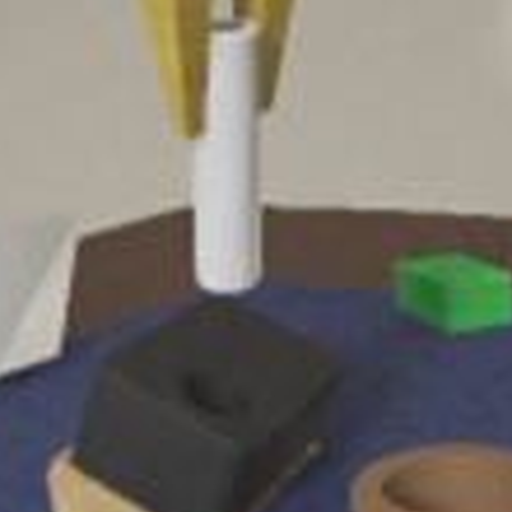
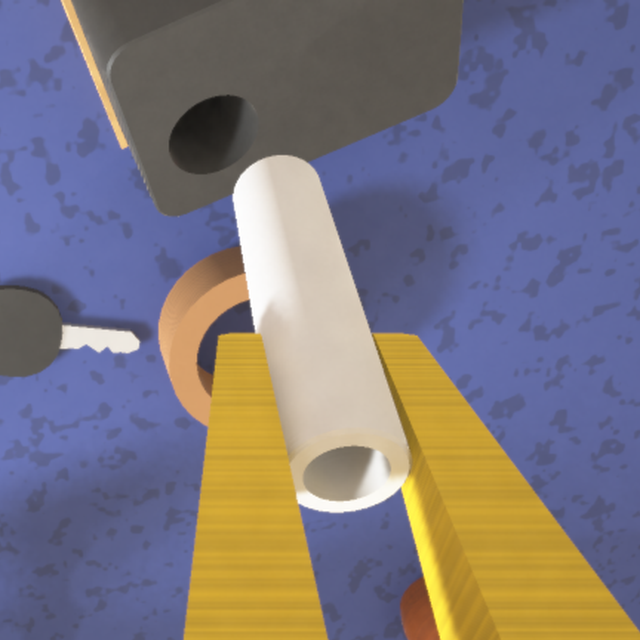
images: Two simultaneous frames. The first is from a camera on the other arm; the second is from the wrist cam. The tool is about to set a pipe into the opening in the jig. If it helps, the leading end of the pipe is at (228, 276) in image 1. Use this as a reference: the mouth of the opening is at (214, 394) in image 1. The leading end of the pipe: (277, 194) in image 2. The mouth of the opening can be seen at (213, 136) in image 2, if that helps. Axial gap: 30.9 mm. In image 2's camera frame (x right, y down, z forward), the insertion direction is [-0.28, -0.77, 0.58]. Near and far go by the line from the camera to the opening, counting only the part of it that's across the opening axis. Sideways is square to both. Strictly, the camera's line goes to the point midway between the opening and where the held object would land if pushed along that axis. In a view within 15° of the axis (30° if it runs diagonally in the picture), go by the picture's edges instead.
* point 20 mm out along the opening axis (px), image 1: (238, 331)
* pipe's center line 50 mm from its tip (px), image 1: (224, 93)
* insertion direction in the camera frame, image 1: [-0.31, 0.75, 0.58]
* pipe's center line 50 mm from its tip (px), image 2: (323, 381)
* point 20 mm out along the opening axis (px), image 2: (246, 196)
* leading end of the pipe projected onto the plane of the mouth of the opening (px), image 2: (220, 97)
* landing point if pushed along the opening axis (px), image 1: (192, 374)
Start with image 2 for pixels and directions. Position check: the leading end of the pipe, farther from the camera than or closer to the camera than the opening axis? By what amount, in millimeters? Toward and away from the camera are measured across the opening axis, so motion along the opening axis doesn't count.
closer, 8 mm
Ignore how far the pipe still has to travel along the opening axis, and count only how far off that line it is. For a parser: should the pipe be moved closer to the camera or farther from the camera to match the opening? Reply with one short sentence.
It should be moved farther from the camera.
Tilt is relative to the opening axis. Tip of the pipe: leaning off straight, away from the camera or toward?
Away
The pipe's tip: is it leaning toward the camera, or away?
away
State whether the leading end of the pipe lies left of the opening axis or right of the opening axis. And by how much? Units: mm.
right, 5 mm
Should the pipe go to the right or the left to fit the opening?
It should go to the left.
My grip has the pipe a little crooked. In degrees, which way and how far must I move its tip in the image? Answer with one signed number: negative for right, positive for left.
9°
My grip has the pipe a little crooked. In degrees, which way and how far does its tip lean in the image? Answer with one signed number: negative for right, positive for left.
-9°
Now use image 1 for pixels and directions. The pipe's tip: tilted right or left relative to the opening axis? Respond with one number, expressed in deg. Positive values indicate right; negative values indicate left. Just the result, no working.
18
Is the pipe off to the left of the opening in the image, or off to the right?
It's off to the left.
